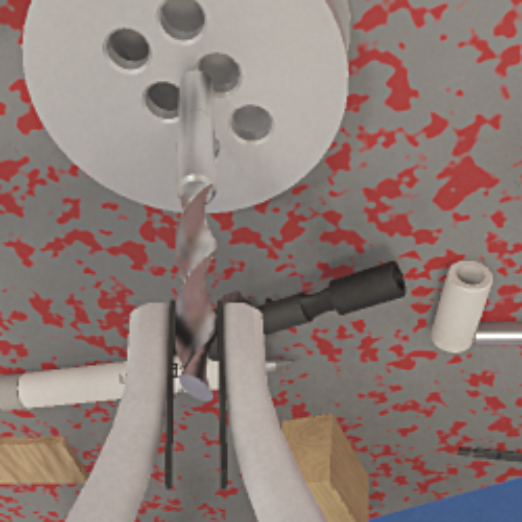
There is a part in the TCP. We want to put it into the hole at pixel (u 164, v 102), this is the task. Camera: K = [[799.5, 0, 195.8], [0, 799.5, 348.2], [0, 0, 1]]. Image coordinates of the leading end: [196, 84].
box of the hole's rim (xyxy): [144, 84, 185, 120]
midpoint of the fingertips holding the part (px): [196, 309]
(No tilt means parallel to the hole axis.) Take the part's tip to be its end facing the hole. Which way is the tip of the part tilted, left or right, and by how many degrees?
Left, 7 degrees
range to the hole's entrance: 21.5 cm
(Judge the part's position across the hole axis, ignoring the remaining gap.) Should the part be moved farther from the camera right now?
Yes
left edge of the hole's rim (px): [144, 96]
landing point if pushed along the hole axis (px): [197, 79]
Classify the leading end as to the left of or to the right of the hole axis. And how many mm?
6.3 mm right
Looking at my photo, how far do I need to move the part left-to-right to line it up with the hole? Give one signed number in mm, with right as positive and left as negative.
-6.3 mm
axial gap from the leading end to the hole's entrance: 2.0 mm
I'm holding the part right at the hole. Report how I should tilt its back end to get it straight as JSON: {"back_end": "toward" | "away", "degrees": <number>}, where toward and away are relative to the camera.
{"back_end": "away", "degrees": 3}
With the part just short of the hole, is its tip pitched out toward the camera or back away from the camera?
Back away from the camera
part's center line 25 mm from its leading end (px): [196, 143]
